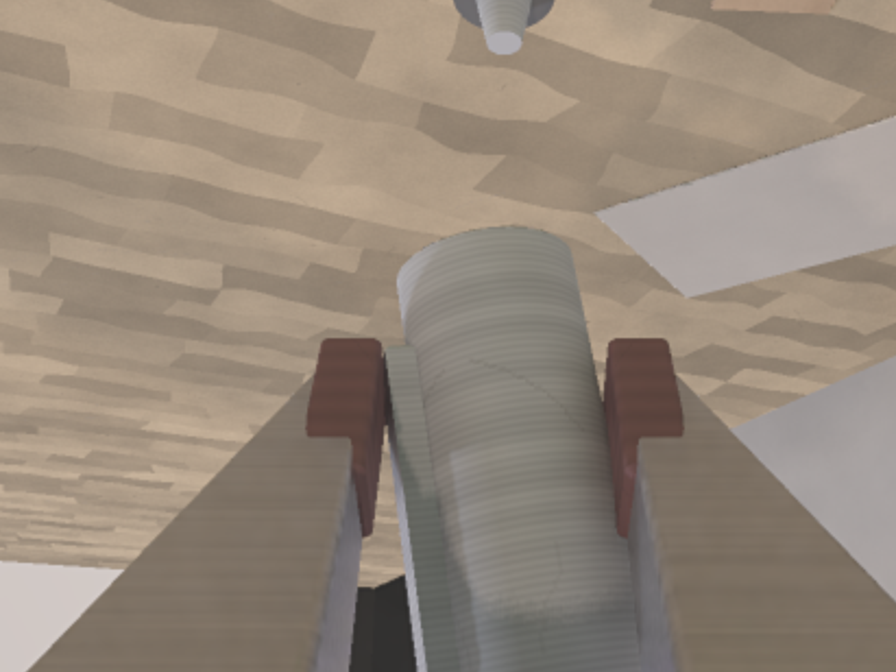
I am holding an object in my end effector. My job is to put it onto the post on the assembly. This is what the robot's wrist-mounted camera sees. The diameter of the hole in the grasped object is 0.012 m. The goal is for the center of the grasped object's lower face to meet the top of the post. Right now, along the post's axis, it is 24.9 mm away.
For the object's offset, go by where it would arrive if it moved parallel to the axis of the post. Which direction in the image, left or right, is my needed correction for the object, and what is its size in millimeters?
Right, 1.8 mm
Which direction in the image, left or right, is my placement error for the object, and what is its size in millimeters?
Left, 1.8 mm
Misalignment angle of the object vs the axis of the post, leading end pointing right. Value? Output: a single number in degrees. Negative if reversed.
-9
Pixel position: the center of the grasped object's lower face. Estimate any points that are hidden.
[484, 270]
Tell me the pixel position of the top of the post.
[504, 43]
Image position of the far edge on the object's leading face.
[485, 307]
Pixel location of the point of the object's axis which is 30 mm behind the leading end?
[541, 603]
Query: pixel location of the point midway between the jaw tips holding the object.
[494, 372]
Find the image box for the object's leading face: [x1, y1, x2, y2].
[396, 224, 571, 309]
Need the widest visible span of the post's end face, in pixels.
35 px
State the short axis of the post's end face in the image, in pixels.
23 px
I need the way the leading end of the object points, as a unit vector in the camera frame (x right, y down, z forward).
[-0.16, -0.93, 0.33]
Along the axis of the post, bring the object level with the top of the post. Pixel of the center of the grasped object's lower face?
[485, 42]
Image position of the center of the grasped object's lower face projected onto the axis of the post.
[505, 270]
